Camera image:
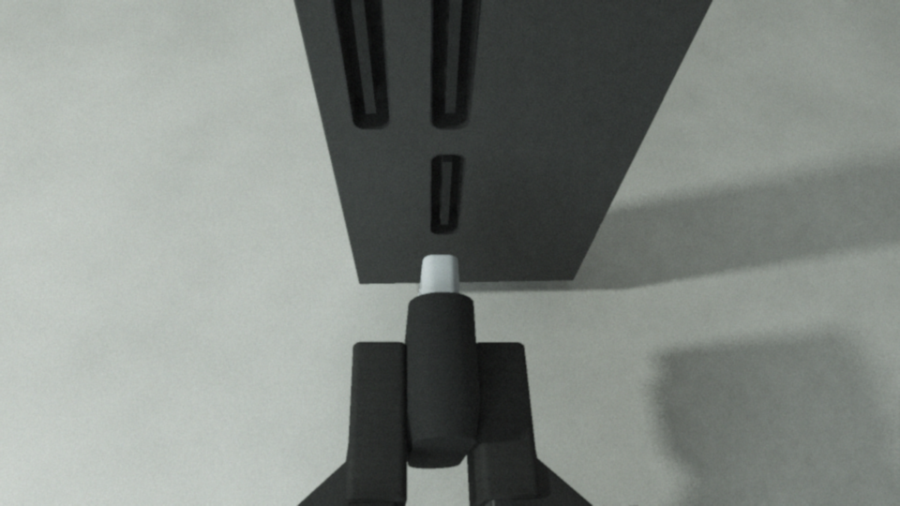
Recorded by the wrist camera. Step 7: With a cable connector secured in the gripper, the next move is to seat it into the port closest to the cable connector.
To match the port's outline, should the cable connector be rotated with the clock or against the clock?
against
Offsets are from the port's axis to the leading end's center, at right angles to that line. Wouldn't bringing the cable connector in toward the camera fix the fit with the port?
No
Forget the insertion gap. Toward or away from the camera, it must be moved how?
Away from the camera
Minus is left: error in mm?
-3.2 mm
